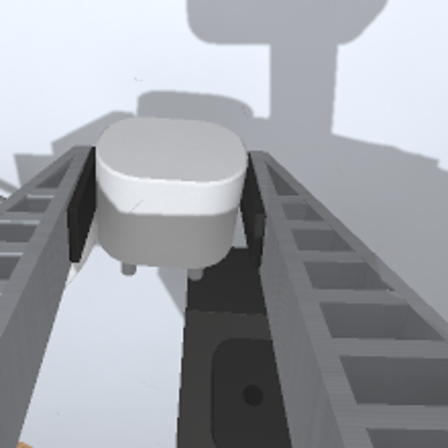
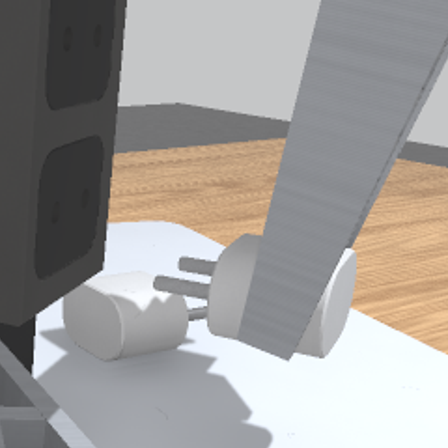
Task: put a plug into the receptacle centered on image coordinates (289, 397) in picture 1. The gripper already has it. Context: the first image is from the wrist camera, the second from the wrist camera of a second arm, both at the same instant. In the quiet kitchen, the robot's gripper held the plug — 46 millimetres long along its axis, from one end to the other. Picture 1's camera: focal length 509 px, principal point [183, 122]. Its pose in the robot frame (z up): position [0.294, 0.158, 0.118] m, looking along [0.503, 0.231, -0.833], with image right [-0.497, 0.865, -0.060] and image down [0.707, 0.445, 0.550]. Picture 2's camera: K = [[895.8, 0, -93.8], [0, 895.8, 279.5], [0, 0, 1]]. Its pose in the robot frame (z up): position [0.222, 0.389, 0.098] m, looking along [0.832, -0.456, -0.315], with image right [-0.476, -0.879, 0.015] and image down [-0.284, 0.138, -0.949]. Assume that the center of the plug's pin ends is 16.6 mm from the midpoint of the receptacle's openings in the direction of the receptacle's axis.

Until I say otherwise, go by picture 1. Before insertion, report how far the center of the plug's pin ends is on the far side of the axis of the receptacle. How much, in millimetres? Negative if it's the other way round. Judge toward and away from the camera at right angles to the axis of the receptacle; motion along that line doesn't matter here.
21
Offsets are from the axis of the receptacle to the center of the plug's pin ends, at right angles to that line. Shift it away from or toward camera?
Toward
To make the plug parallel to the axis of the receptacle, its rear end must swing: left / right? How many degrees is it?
3.6° left
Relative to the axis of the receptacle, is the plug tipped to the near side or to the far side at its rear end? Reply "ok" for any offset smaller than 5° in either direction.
ok
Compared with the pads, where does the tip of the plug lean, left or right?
Left
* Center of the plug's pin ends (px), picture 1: [161, 273]
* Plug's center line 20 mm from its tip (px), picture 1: [165, 224]
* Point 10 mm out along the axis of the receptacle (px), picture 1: [294, 376]
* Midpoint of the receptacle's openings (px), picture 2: [70, 205]
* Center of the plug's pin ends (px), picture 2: [168, 272]
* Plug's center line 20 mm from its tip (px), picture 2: [238, 285]
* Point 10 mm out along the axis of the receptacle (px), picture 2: [108, 211]
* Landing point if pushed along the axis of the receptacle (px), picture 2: [112, 262]
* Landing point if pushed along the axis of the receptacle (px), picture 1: [161, 309]
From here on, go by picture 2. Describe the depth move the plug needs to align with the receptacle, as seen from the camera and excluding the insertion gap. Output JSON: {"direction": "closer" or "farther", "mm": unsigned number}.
{"direction": "closer", "mm": 41}
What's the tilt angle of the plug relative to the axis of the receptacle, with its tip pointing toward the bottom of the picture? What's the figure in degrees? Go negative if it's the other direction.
0.1
